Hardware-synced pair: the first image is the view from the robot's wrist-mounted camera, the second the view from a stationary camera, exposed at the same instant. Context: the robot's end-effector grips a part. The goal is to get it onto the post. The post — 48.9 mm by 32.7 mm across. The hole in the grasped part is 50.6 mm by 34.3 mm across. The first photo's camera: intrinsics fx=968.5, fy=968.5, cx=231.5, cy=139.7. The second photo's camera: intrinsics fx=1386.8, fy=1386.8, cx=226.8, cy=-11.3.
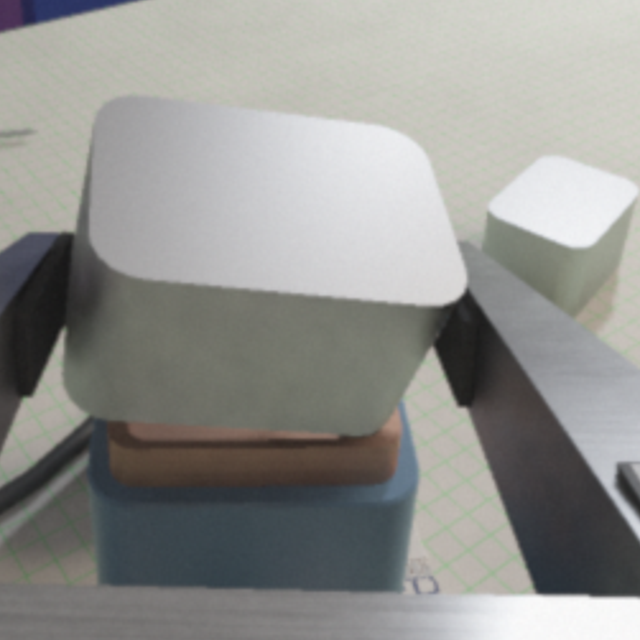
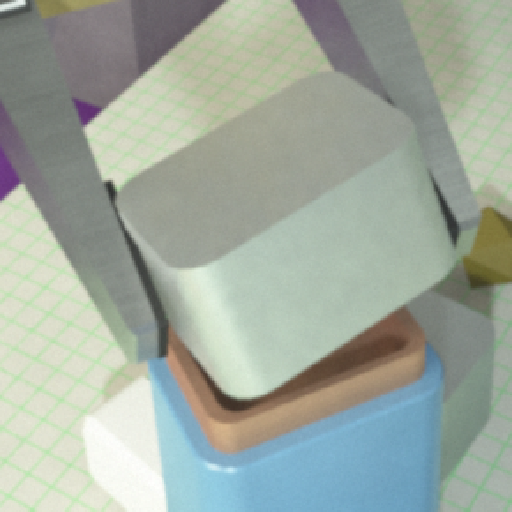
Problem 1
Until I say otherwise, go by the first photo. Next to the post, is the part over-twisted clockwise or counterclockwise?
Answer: counterclockwise

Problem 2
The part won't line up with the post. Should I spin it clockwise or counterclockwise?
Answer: Spin it 5° clockwise.

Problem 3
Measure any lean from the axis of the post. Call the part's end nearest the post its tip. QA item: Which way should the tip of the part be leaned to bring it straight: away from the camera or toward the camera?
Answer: The tip should be leaned 10° toward the camera.

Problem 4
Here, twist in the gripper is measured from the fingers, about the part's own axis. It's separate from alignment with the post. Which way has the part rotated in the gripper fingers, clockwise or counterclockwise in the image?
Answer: Counterclockwise

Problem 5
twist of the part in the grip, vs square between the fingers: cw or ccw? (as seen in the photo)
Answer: ccw
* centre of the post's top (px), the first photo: [252, 377]
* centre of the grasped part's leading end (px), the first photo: [227, 329]
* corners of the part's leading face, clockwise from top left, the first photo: [71, 231], [359, 260], [401, 439], [58, 418]
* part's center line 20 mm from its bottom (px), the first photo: [255, 250]
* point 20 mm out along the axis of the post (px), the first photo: [254, 286]
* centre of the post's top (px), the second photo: [292, 332]
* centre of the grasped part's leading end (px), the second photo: [310, 288]
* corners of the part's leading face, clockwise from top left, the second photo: [159, 313], [370, 183], [471, 261], [240, 412]
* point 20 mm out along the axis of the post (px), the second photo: [289, 261]
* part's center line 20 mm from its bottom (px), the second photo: [281, 213]
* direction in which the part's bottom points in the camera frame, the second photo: [0.32, 0.84, 0.44]
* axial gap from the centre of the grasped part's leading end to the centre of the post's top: 10.7 mm
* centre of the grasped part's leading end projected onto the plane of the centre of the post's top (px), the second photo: [312, 325]
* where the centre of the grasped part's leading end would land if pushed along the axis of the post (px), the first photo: [227, 376]

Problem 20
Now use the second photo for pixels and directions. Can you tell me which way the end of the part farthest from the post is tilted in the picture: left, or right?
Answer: Left

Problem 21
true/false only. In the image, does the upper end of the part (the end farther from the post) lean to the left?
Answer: true
